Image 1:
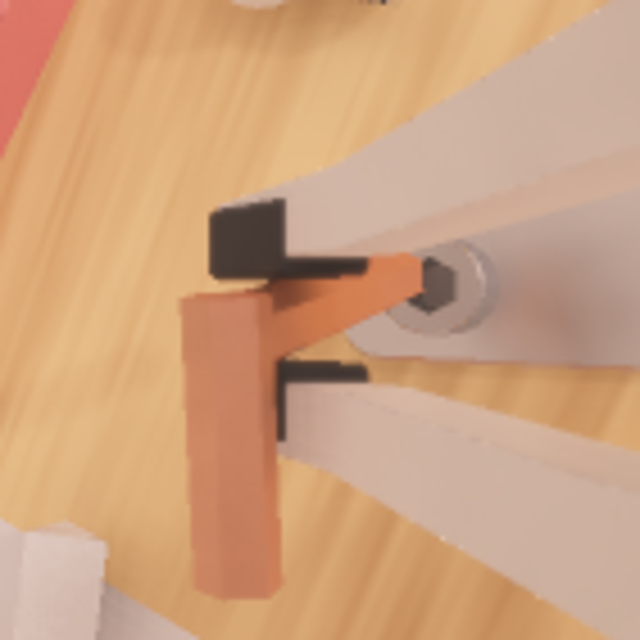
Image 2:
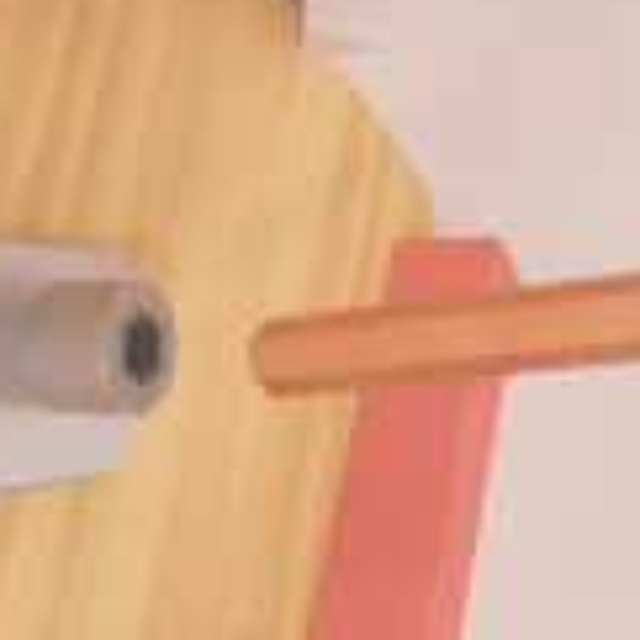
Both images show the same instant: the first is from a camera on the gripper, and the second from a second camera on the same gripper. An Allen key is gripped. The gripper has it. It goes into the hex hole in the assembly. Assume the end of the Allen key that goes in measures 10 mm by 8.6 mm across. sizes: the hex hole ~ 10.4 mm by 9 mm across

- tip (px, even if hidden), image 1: (396, 275)
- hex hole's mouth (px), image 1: (429, 285)
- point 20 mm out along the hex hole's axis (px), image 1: (397, 283)
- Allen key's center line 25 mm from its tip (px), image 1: (357, 290)
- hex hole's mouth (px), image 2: (143, 348)
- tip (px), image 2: (265, 360)
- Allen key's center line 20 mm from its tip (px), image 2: (409, 343)
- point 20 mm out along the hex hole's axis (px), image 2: (279, 350)
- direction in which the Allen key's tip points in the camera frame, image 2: [-0.88, 0.12, 0.45]
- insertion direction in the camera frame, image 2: [-0.91, 0.00, 0.41]
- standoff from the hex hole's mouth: 17.6 mm
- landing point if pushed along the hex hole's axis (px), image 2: (146, 357)
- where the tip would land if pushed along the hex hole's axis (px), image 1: (424, 278)
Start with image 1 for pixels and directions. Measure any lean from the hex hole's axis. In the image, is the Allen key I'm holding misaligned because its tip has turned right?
No
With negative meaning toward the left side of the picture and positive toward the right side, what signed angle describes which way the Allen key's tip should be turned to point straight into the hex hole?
+3°
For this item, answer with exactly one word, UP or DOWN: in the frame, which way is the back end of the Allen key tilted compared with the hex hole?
DOWN
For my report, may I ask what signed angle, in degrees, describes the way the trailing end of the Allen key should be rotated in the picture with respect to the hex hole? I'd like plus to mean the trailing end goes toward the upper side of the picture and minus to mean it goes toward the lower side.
+7°
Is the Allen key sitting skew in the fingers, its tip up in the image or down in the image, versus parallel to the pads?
up
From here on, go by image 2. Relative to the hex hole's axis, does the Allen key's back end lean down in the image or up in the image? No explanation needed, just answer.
up
